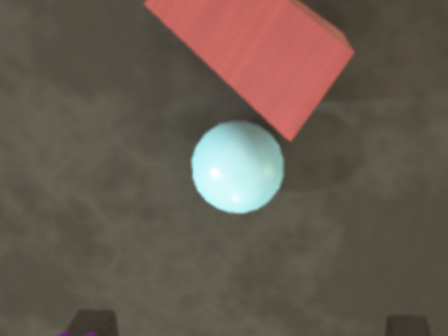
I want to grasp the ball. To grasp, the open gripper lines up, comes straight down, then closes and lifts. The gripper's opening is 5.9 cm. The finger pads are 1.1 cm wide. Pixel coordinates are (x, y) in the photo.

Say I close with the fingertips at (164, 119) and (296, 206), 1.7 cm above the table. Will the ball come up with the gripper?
Yes
